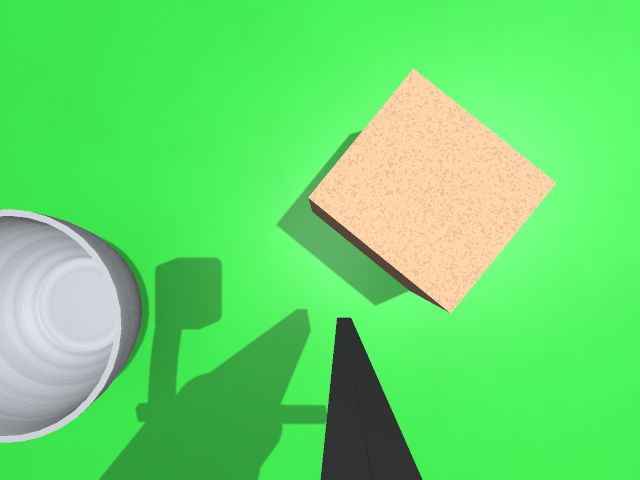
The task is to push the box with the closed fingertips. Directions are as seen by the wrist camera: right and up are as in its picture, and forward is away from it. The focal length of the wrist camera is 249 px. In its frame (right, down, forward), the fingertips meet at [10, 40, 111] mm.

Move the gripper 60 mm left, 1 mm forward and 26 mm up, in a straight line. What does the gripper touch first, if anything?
Nothing

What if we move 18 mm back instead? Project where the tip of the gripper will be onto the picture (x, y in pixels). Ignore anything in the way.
[347, 345]

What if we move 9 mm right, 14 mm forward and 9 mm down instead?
[357, 337]

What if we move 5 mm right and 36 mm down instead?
[354, 411]

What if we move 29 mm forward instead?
[338, 311]
